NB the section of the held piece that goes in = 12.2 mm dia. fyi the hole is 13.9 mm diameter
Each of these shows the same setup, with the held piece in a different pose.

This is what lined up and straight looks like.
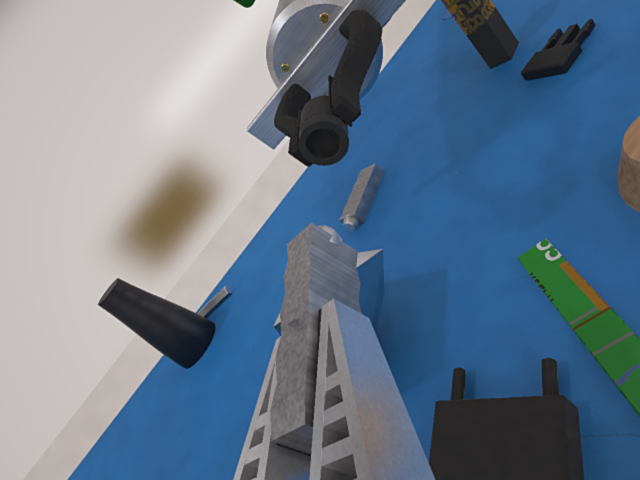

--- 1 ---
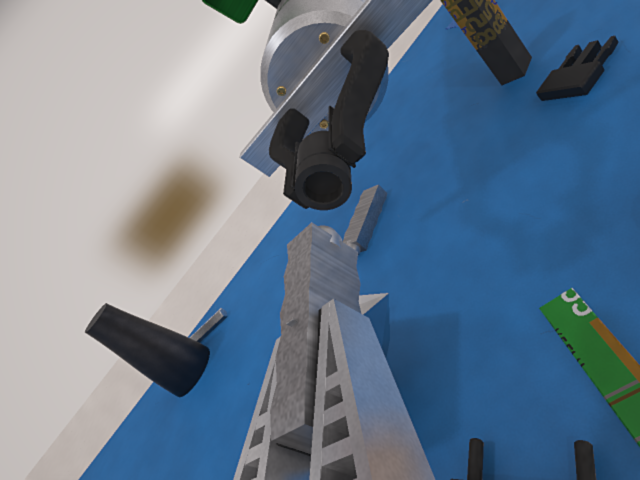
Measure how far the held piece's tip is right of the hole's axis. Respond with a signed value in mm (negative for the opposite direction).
+0.1

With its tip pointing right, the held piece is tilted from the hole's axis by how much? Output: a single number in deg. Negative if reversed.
0
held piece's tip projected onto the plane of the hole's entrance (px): (323, 187)

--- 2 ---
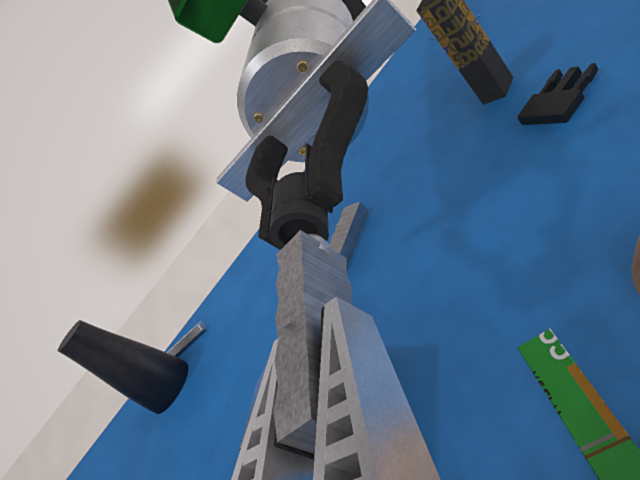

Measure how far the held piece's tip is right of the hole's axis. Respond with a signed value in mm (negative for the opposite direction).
+4.0

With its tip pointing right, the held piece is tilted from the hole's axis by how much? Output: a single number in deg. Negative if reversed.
-3
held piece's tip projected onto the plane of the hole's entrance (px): (311, 223)

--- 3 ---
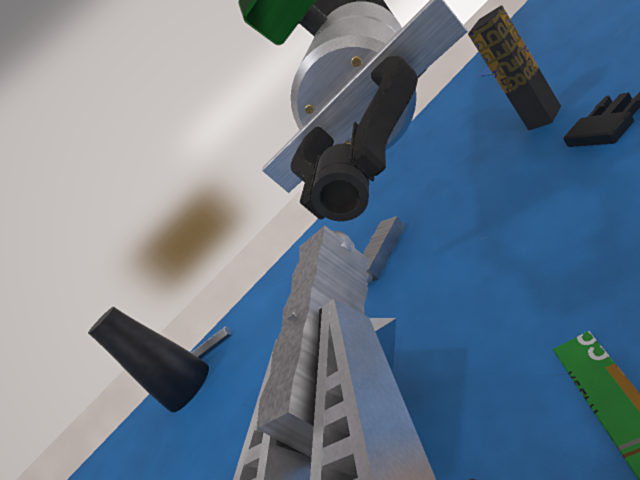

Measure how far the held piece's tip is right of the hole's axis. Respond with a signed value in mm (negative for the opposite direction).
+0.9

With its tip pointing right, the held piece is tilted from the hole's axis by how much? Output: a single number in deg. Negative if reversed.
+1
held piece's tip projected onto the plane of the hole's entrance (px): (341, 201)

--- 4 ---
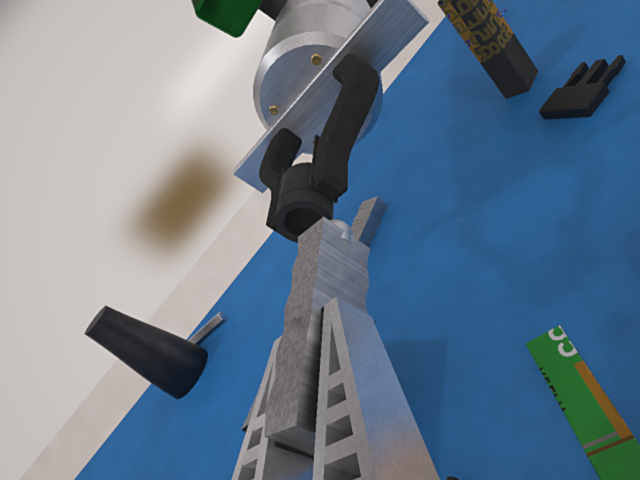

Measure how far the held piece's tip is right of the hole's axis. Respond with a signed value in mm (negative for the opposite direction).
+10.6

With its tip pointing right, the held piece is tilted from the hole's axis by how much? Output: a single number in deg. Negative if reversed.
+3
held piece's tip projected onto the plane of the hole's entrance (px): (336, 199)

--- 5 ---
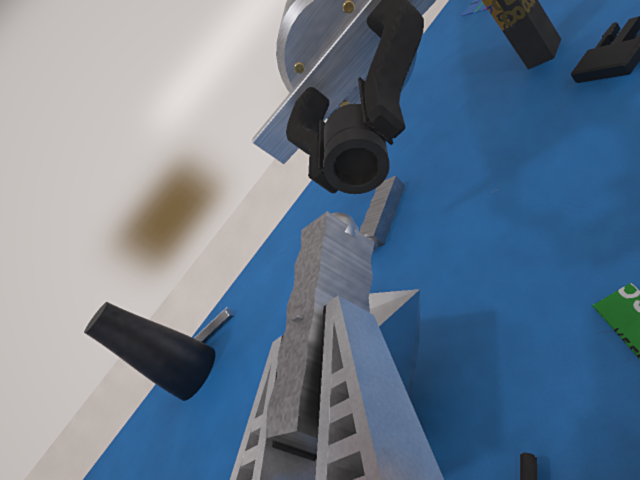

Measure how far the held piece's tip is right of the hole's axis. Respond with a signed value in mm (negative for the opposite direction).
-6.2

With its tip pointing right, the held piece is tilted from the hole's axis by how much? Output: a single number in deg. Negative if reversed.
+7
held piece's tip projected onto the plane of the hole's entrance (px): (338, 192)
